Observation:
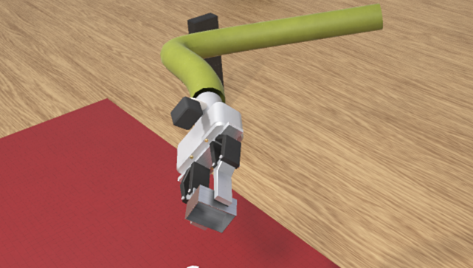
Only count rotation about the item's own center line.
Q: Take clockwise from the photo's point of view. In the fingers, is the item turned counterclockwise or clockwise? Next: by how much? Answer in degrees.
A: 8° counterclockwise
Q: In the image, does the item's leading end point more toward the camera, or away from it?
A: Toward
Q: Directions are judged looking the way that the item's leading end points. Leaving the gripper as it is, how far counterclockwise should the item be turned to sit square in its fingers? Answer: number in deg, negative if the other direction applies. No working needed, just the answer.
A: 8
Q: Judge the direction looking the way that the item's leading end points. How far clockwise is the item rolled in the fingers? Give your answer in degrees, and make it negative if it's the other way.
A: 8
